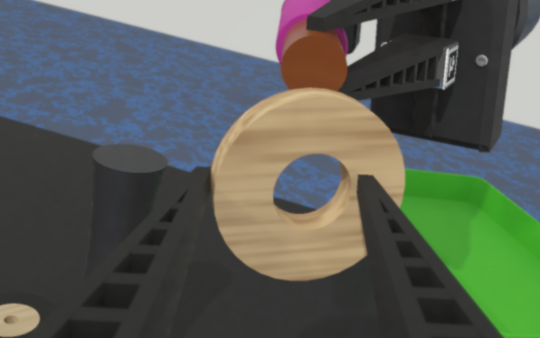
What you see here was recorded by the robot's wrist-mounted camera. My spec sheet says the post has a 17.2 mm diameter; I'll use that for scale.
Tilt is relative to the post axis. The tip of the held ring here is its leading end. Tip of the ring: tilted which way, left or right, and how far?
15° to the left

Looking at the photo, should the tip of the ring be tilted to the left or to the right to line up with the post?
To the right.

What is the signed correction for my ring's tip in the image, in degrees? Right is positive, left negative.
15°

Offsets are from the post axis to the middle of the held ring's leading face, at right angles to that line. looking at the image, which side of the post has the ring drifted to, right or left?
left

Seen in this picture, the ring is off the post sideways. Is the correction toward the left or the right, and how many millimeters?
Toward the right, 4.3 mm

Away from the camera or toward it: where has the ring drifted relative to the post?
Away from it

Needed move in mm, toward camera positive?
27.7 mm
